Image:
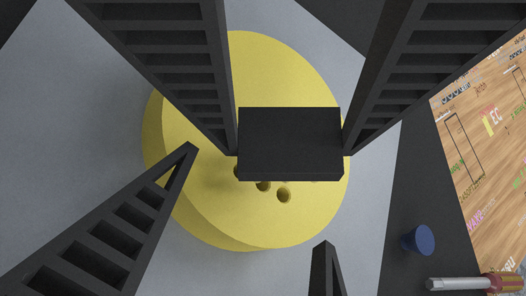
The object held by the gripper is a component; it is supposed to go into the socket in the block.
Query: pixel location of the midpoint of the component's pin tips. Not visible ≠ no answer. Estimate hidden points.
(285, 164)

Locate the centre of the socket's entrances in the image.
(266, 171)

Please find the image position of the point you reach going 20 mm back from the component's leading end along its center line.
(288, 149)

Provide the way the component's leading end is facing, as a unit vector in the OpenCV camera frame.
[0.00, 0.31, 0.95]

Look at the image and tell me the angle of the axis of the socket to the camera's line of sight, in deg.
37

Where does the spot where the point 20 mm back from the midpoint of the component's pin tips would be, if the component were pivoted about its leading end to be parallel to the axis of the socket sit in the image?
(316, 152)

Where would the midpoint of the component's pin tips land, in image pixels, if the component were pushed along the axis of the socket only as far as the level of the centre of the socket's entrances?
(266, 171)

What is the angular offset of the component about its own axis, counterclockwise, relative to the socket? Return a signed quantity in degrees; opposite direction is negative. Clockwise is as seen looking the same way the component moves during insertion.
19

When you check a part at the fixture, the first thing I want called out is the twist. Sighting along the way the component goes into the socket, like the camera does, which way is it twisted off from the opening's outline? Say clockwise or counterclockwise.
counterclockwise

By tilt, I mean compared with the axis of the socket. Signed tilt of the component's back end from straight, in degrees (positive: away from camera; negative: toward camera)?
-31°

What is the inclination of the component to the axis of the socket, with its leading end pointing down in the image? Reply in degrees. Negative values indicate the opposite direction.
14

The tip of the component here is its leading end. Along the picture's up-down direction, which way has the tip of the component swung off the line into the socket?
Downward
